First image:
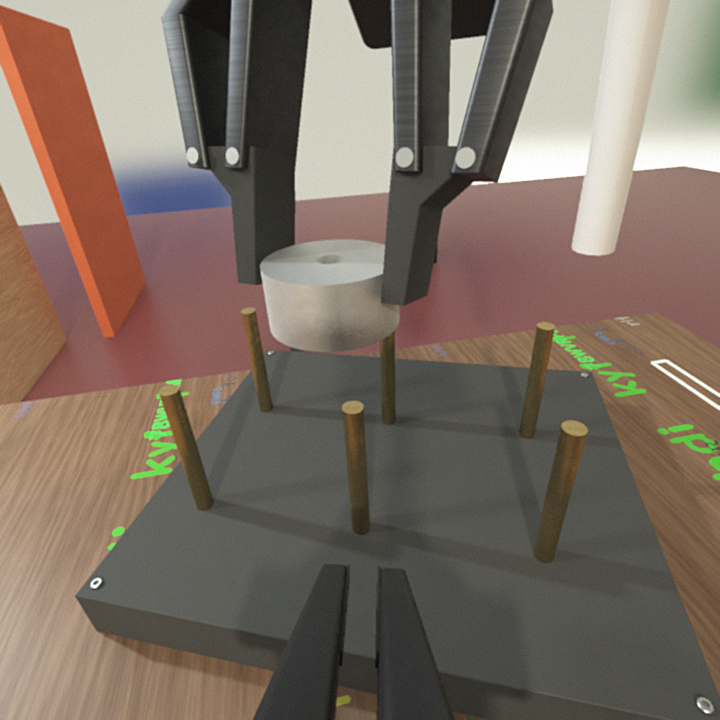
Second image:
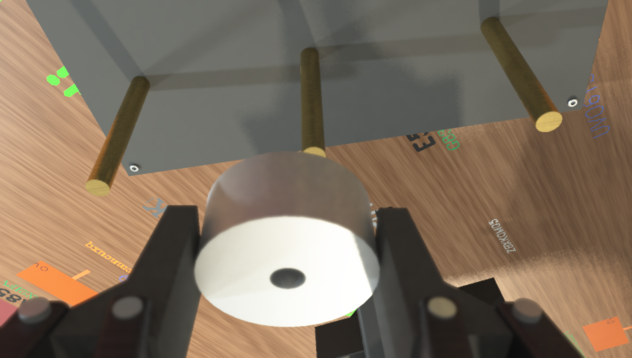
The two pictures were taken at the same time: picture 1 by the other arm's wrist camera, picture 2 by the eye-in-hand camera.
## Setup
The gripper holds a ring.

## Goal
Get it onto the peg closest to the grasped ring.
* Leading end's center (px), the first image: [335, 320]
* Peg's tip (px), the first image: [352, 407]
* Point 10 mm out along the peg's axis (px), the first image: [351, 383]
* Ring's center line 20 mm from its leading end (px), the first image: [330, 262]
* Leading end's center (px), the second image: [288, 212]
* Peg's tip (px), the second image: [313, 156]
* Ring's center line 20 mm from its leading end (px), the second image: [287, 274]
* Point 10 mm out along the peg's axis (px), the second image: [314, 178]
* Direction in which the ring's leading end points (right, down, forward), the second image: [-0.03, -0.69, 0.73]
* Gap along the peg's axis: 29.7 mm
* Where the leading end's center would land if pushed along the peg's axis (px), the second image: [290, 141]
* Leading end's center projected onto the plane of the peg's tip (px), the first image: [341, 393]
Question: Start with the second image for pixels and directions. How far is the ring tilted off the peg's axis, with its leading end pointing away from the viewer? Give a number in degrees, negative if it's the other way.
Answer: 0.0
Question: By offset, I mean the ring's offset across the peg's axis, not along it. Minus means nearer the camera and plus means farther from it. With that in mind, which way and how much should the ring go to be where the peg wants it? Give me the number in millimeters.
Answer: +6.2 mm
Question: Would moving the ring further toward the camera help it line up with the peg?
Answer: No
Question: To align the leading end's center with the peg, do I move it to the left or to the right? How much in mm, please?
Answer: Right, 7.3 mm
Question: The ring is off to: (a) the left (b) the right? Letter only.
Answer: a
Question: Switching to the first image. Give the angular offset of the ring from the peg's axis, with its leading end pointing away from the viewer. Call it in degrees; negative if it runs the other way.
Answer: 0.0
